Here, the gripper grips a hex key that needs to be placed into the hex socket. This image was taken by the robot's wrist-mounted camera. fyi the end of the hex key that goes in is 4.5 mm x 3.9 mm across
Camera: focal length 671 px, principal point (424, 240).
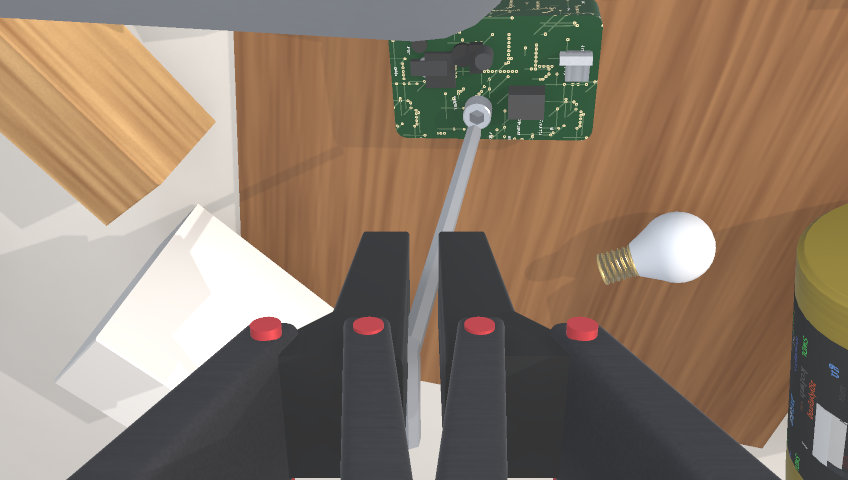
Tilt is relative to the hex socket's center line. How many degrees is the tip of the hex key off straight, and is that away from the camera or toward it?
4°, toward the camera
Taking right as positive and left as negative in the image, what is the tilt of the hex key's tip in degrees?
4°
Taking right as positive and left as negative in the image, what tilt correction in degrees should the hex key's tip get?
-4°
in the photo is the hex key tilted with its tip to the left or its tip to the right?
right
